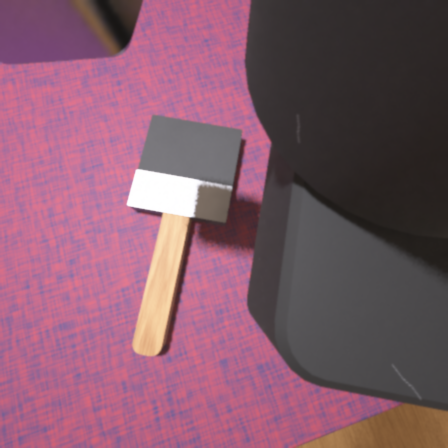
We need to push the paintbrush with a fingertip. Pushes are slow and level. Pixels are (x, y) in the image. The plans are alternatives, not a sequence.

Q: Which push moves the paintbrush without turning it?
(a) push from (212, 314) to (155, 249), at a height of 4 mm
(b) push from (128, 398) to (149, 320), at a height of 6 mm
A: (b)

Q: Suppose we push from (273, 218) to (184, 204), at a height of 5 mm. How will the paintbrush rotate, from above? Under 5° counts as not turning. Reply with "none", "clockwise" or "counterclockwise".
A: none

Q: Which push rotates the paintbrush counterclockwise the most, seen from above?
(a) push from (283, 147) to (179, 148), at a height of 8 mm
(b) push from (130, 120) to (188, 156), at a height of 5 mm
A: (a)

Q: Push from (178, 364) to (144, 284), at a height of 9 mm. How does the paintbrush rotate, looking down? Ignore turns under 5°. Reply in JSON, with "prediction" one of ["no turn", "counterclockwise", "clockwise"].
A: {"prediction": "clockwise"}

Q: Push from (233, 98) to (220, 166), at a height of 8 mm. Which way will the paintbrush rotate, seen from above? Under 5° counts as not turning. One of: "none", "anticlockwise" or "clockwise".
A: clockwise
